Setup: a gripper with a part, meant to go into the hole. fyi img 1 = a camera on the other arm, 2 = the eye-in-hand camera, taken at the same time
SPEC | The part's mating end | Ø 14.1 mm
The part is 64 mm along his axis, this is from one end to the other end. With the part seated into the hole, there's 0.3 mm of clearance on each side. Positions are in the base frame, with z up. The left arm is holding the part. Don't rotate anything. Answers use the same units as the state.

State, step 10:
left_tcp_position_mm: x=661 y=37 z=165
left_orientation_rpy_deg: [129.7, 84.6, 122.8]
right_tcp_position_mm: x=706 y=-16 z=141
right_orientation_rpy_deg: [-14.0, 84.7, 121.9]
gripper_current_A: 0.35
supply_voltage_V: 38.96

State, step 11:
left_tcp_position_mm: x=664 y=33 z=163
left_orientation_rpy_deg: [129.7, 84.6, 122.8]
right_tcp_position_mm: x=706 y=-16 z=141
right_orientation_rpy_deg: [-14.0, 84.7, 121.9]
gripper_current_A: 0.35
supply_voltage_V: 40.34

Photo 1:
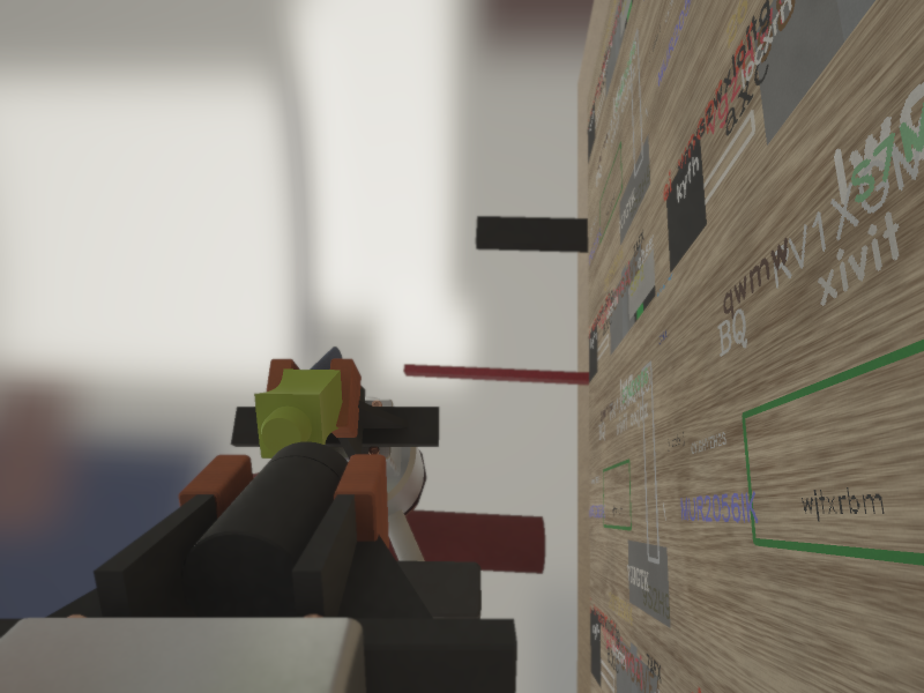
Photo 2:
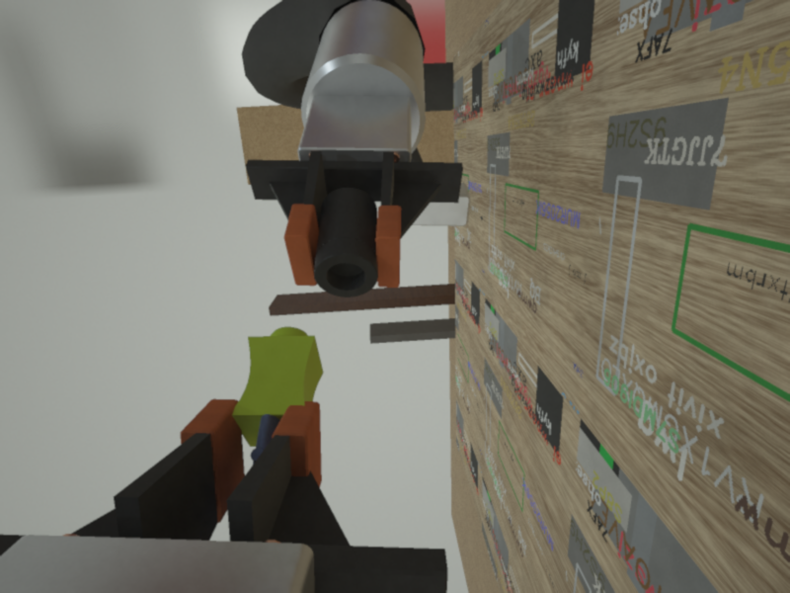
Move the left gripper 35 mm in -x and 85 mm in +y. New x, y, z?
x=629 y=118 z=163
